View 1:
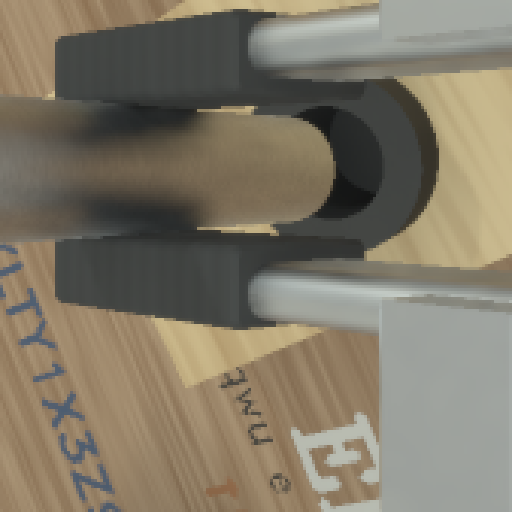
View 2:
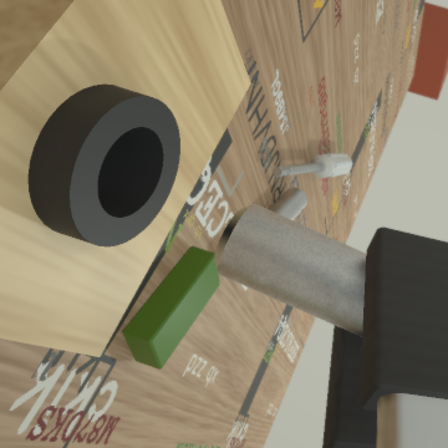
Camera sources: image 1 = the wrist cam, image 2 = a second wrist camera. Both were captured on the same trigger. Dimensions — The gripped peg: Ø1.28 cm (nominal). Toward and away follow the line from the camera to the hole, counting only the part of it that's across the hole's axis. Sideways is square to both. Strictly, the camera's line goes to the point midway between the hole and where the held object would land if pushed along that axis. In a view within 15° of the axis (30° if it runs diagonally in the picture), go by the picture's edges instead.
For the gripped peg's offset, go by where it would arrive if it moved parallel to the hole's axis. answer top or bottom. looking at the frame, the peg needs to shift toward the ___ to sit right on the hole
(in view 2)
top

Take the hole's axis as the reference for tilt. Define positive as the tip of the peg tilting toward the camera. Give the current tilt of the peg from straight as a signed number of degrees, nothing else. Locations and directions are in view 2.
8

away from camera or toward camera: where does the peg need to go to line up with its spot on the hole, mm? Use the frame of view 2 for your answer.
away from camera, 0.8 mm

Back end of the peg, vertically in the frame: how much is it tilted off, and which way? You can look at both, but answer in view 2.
6°, down
